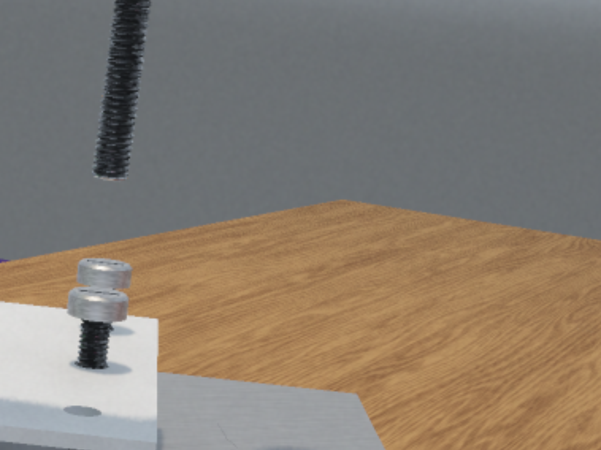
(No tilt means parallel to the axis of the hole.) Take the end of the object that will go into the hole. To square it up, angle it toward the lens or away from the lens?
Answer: Toward the lens
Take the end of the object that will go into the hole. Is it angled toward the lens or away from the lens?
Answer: Away from the lens
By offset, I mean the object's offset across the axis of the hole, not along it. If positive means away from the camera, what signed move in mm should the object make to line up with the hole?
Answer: +3.9 mm
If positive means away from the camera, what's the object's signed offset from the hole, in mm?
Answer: -3.9 mm
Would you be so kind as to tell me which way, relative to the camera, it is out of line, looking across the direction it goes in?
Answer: Toward the camera
